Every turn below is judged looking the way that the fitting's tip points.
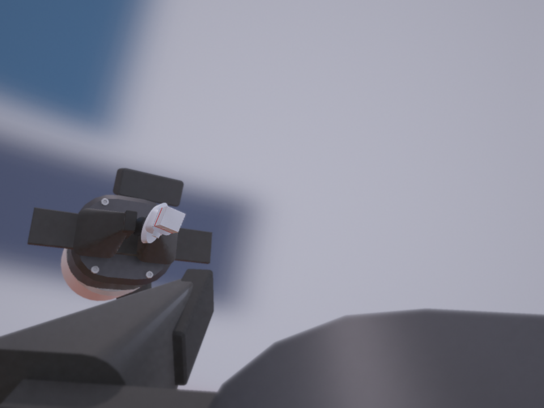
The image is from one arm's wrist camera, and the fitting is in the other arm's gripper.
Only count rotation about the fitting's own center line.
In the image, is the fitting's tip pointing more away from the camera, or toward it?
Toward

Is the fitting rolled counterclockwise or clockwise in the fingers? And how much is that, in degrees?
Counterclockwise, 15°
